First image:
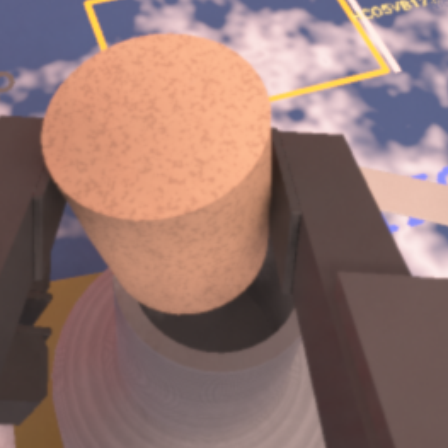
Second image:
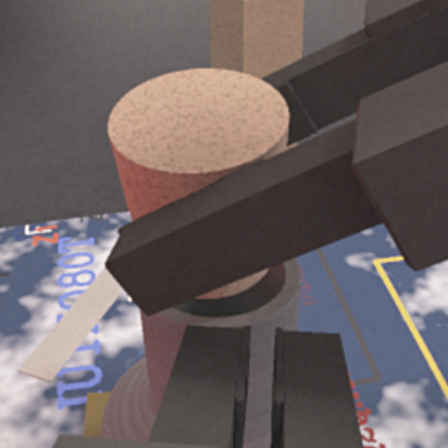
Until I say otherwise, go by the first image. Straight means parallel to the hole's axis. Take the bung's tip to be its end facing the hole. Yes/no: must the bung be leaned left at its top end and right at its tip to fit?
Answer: no

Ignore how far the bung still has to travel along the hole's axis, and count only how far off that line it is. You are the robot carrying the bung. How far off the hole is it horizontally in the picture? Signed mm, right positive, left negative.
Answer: -6 mm
